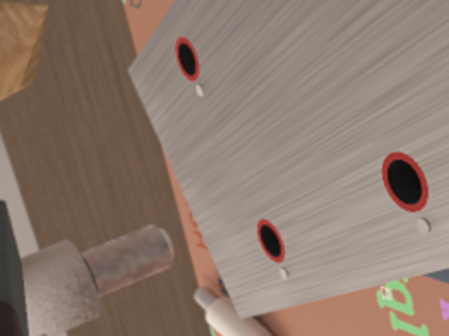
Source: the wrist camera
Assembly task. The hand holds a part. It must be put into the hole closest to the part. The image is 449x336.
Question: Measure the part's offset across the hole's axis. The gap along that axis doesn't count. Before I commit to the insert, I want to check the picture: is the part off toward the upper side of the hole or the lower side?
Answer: It's off toward the upper side in the picture.
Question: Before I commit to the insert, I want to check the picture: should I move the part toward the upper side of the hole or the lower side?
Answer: Move it toward the lower side in the picture.
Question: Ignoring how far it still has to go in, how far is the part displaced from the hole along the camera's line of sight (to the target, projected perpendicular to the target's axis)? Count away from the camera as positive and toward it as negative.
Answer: -1.1 mm
